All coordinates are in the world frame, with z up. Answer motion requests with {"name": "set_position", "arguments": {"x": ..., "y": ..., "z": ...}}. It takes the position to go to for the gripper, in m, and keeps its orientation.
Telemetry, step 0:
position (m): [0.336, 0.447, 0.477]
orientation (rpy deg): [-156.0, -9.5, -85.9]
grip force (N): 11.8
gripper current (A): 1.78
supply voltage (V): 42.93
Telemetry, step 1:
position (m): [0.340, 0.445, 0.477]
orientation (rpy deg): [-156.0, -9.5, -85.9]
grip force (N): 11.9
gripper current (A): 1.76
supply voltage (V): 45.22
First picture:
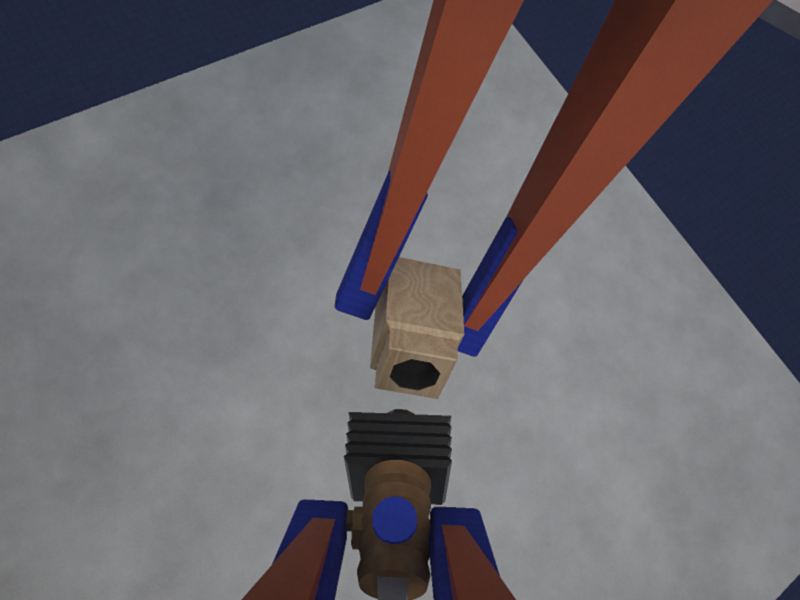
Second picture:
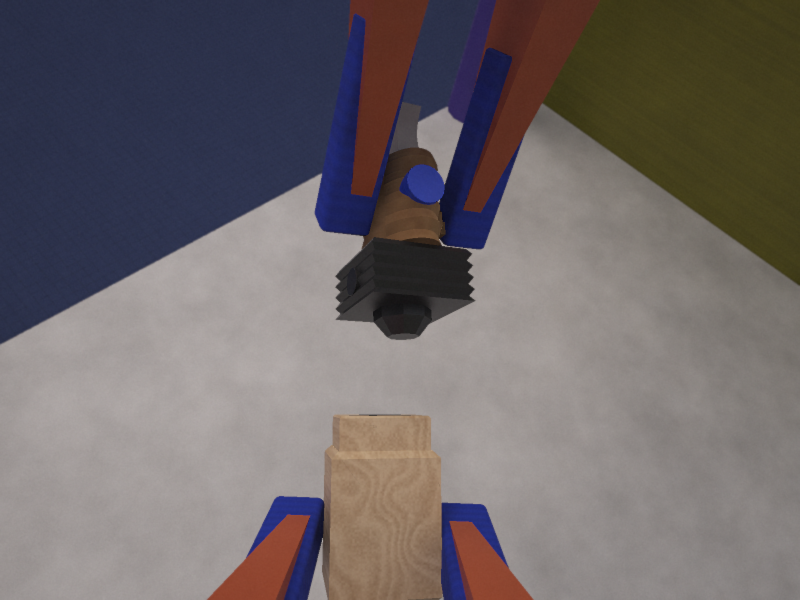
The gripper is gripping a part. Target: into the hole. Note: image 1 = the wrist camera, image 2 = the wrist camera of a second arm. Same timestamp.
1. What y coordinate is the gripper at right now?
0.445
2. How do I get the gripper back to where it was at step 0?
{"name": "set_position", "arguments": {"x": 0.336, "y": 0.447, "z": 0.477}}
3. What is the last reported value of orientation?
[-156.0, -9.5, -85.9]
